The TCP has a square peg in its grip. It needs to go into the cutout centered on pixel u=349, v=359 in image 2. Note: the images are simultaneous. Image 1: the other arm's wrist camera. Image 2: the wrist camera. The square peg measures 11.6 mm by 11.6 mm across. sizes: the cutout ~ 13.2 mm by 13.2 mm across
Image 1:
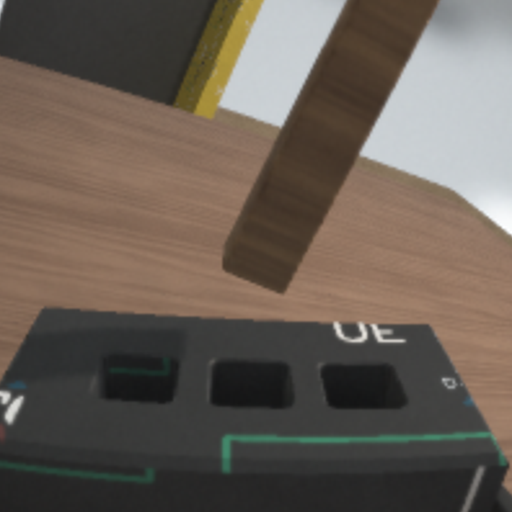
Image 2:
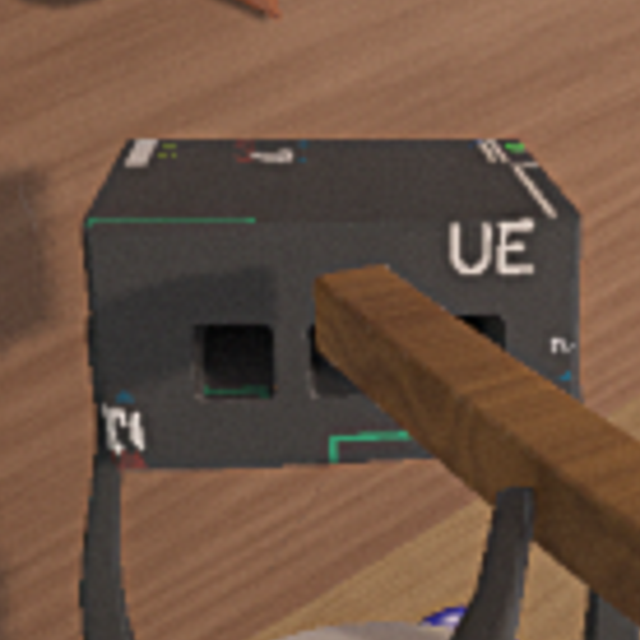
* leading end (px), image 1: x=253, y=269
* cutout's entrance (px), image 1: x=250, y=381
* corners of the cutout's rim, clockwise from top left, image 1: x=211, y=358, x=287, y=361, x=293, y=407, x=208, y=404
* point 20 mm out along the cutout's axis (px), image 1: x=258, y=272
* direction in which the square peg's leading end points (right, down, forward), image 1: [-0.44, 0.85, 0.29]
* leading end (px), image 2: x=351, y=308
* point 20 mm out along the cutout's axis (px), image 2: x=359, y=419
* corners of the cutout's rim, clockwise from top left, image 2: x=306, y=323, x=388, y=320, x=391, y=394, x=311, y=398
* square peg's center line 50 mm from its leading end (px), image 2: x=550, y=466
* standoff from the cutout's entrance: 13.8 mm
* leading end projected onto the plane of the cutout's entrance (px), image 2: x=345, y=273
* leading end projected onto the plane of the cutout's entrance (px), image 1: x=248, y=336
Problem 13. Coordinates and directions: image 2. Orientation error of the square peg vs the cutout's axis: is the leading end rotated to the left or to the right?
left
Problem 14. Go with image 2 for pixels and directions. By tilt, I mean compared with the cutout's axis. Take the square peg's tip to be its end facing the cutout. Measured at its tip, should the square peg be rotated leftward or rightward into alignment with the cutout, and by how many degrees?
Rightward, 21°
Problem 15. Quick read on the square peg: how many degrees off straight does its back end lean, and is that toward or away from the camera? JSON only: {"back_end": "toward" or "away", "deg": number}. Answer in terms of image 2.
{"back_end": "away", "deg": 2}
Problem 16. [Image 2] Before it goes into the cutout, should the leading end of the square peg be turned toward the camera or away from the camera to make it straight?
away
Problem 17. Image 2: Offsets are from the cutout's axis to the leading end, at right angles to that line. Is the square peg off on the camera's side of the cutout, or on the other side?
the camera's side
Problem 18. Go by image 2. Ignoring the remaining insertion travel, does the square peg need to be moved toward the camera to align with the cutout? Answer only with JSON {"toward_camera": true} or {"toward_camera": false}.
{"toward_camera": false}
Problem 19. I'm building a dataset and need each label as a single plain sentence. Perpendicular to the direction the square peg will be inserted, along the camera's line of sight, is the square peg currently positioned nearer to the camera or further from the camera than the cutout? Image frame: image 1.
It is positioned further from the camera.
